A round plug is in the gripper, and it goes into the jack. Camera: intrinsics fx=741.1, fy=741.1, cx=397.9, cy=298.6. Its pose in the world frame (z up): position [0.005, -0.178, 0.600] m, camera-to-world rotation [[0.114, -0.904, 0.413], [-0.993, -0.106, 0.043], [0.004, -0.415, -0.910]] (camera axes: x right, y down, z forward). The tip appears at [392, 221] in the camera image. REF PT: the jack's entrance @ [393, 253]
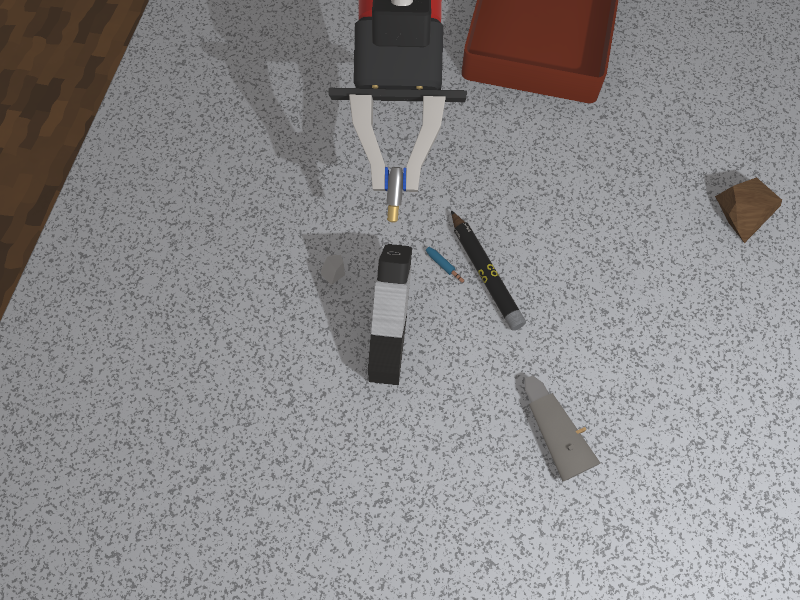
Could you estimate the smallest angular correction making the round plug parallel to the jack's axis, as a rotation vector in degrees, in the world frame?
[0, 0, 0]
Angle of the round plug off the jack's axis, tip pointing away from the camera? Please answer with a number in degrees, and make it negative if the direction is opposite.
0.2
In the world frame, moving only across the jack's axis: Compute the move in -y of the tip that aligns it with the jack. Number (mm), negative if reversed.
3.3
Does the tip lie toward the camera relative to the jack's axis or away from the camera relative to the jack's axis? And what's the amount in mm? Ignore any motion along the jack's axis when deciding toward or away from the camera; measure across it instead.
Hard to tell from this view: probably between 9.0 mm toward and 7.0 mm away. A closer look or another angle would help.
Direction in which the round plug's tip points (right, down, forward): [-0.09, 0.95, 0.29]
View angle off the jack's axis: 76.7 degrees
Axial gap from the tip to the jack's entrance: 26.3 mm
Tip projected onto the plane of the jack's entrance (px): [389, 253]
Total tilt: 0.3 degrees
